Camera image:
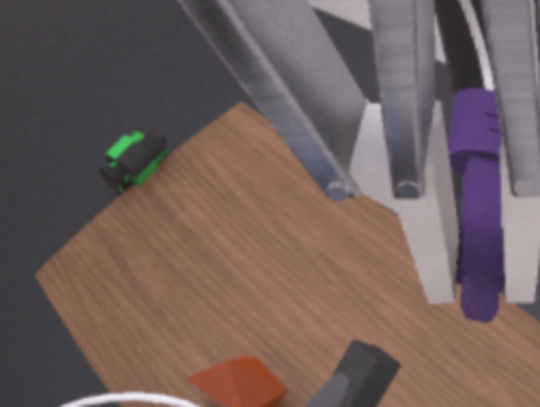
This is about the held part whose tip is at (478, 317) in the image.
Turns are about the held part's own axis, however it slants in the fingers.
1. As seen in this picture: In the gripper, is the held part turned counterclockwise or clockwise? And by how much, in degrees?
20° clockwise
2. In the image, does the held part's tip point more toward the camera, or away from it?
Toward
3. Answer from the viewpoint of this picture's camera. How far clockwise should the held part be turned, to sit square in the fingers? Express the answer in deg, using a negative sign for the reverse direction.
-20
